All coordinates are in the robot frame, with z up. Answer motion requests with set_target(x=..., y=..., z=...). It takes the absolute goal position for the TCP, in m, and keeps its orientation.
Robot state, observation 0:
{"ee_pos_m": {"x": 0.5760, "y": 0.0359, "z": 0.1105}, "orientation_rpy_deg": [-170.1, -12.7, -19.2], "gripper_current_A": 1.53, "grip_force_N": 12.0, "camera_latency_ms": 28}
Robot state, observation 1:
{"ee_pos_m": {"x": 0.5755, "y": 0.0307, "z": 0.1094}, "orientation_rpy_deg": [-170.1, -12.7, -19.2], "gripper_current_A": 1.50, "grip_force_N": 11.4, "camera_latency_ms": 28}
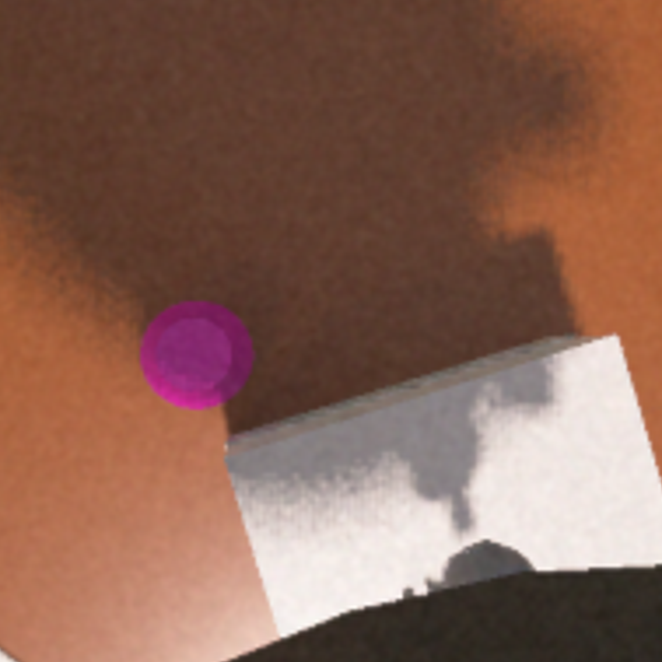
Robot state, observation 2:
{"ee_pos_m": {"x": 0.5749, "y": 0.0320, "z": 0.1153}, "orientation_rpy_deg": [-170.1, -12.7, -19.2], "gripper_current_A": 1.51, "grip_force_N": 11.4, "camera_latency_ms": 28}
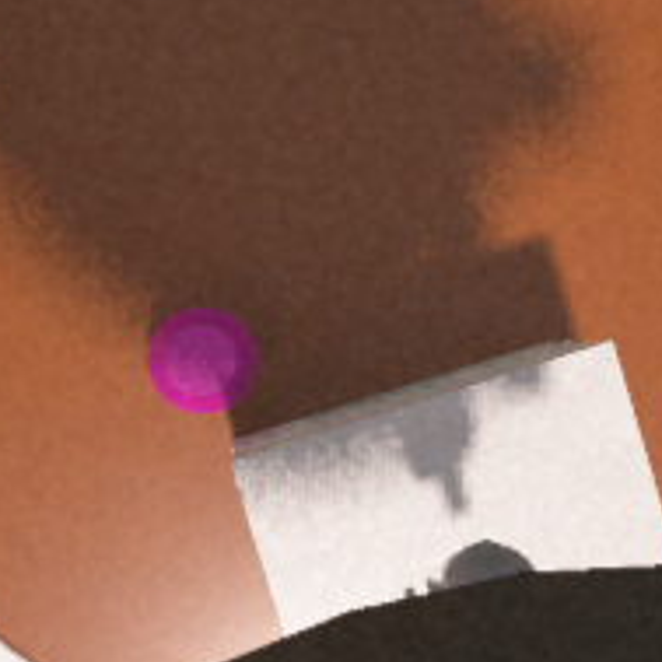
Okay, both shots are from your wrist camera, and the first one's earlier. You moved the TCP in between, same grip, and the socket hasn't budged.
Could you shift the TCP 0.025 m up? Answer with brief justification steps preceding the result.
Now at {"x": 0.5749, "y": 0.0320, "z": 0.1153}
Move by {"x": 0.0000, "y": 0.0000, "z": 0.0250}
x: 0.5749 + 0.0000 = 0.5749
y: 0.0320 + 0.0000 = 0.0320
z: 0.1153 + 0.0250 = 0.1403
So: set_target(x=0.5749, y=0.0320, z=0.1403)

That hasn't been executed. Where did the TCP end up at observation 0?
{"x": 0.5760, "y": 0.0359, "z": 0.1105}

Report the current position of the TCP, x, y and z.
{"x": 0.5749, "y": 0.0320, "z": 0.1153}
